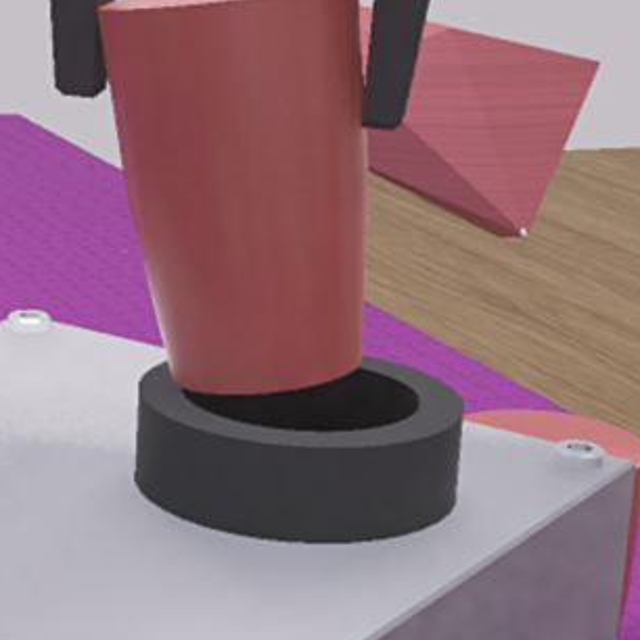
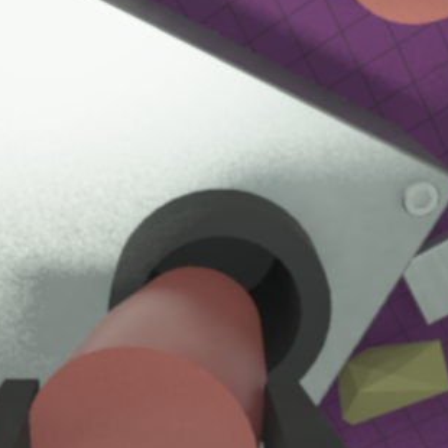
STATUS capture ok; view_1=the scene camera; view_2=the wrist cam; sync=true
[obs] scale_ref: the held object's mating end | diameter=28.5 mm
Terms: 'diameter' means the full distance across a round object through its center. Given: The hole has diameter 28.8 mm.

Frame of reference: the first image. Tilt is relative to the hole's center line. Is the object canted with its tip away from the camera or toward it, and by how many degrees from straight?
Tip toward the camera, 2°
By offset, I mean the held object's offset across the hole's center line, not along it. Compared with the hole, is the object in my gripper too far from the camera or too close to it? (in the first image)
It's too close to the camera.
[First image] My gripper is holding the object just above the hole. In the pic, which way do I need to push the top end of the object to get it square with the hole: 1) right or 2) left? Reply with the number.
1
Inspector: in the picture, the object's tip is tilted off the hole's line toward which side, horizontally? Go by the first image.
Right
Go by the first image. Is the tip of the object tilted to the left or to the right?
The tip is tilted to the right.
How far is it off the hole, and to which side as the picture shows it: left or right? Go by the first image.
4 mm to the left
